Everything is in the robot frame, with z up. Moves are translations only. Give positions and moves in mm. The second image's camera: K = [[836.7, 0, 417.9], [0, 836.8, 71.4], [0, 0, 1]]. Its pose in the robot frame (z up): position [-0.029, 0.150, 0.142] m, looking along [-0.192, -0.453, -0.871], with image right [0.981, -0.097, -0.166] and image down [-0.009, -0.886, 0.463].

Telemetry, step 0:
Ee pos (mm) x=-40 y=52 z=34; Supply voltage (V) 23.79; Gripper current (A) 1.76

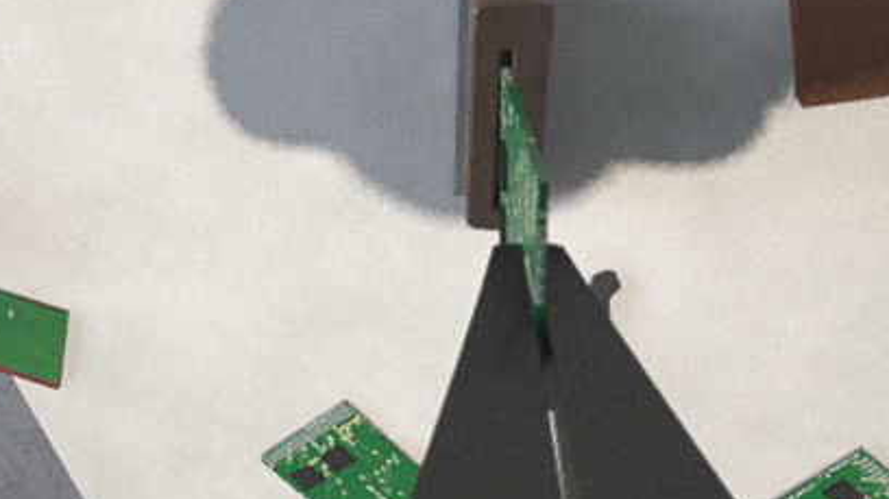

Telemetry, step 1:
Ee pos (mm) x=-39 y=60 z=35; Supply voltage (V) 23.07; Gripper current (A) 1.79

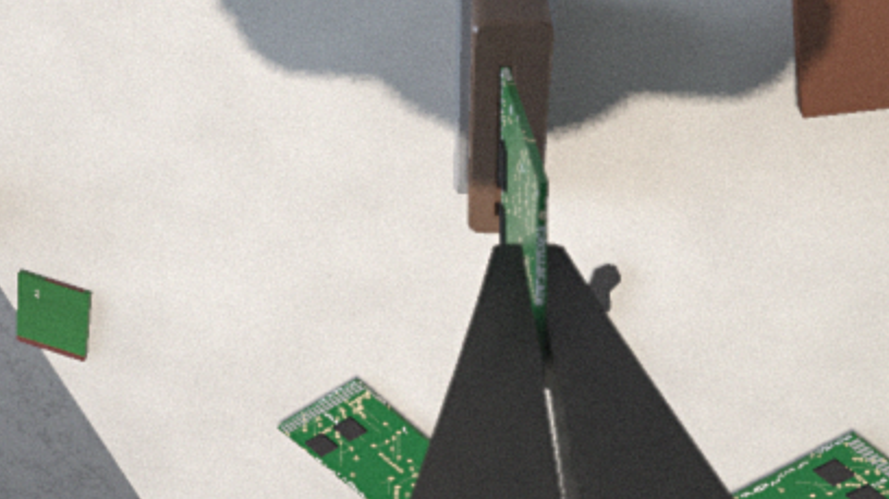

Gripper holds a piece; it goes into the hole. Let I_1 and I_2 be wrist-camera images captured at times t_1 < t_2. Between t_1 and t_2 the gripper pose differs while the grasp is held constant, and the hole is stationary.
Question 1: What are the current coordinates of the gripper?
x=-39 y=60 z=35
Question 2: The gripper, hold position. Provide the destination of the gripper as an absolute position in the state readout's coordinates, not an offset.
x=-39 y=60 z=35
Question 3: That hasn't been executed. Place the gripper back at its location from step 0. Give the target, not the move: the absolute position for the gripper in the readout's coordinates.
x=-40 y=52 z=34
